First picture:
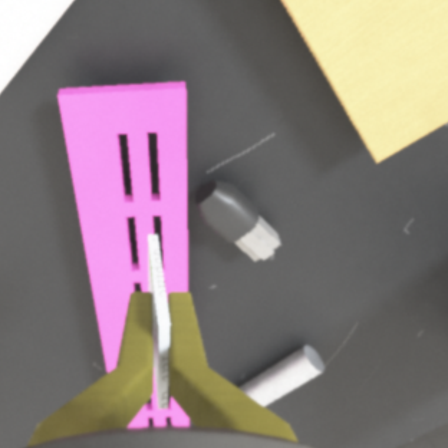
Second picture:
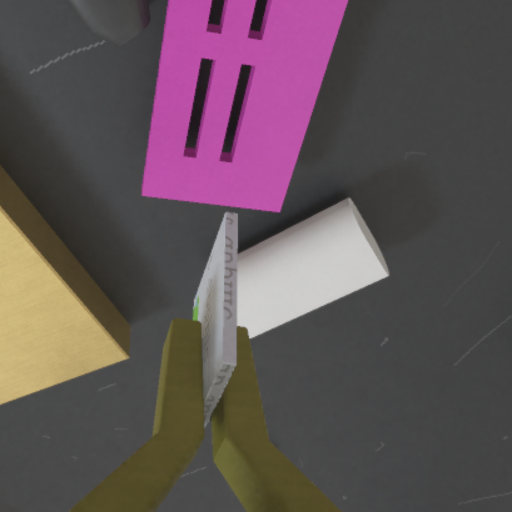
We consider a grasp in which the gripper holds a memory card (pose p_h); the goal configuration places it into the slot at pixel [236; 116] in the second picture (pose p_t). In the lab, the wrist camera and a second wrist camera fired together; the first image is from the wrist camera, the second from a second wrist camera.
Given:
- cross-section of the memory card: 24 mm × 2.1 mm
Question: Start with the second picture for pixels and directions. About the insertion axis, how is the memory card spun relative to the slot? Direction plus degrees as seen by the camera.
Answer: CW 3°
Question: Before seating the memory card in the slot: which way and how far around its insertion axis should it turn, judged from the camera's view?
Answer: counterclockwise 3°
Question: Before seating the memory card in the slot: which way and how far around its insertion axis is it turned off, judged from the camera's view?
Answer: clockwise 3°
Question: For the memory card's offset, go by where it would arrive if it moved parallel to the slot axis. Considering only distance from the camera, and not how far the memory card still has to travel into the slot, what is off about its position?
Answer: It is too close to the camera
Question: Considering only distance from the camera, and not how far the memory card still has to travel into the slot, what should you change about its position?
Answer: Move it farther from the camera
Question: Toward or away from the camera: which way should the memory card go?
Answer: Away from the camera
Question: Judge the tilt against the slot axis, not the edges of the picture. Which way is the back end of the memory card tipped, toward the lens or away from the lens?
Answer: Away from the lens
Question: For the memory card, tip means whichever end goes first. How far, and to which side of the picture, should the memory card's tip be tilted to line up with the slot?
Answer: 5° to the left
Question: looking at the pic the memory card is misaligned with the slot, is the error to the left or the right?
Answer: to the left
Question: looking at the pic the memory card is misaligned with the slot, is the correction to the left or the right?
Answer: to the right
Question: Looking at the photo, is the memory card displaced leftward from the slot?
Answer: Yes
